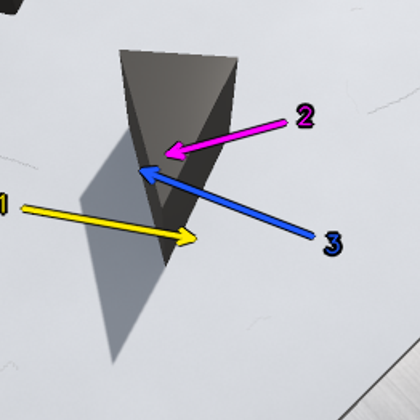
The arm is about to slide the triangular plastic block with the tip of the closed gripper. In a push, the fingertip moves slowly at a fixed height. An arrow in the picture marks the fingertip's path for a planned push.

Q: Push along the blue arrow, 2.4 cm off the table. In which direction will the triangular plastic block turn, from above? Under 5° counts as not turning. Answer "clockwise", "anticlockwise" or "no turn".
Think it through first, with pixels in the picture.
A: The push goes from (312, 236) to (142, 170).
In the picture, it goes mostly left.
The center of mass is at (174, 139). Projected to the push's height, it's at (174, 129).
The push's line passes below the center of mass.
Pushing left, below the center of mass, turns it clockwise.
Answer: clockwise
